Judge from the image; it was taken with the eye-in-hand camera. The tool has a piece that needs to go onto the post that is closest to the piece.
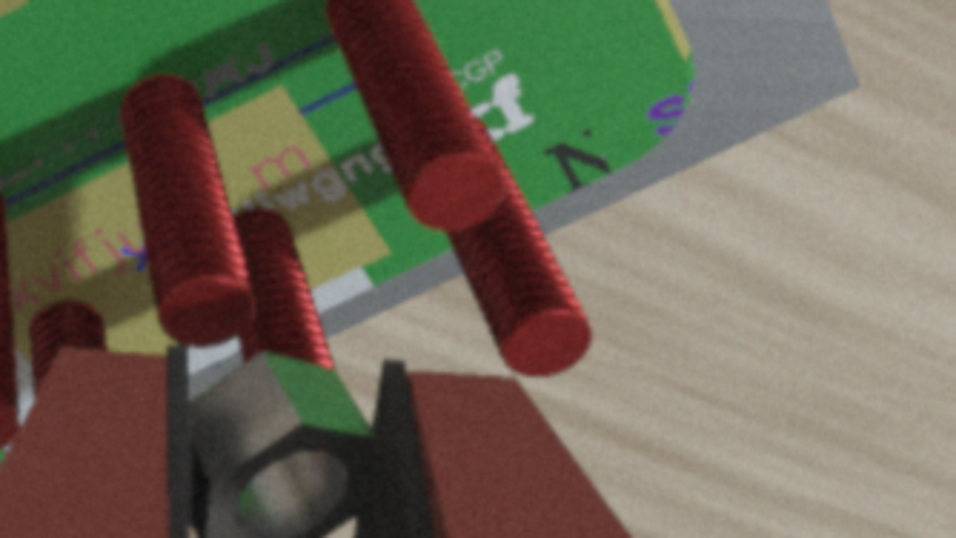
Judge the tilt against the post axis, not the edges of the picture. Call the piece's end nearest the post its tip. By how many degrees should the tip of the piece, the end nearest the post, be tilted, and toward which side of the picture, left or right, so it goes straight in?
13° to the right
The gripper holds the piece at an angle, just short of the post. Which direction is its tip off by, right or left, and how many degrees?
Left, 13 degrees
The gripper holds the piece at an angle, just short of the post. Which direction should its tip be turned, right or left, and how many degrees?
Right, 13 degrees
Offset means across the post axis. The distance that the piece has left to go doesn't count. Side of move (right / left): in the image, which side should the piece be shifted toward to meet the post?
Left
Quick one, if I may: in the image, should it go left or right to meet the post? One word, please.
left
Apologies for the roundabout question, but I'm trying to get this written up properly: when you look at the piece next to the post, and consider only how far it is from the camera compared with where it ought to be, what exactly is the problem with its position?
It's too far from the camera
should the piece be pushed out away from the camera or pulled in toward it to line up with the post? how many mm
pulled in toward the camera, 3 mm
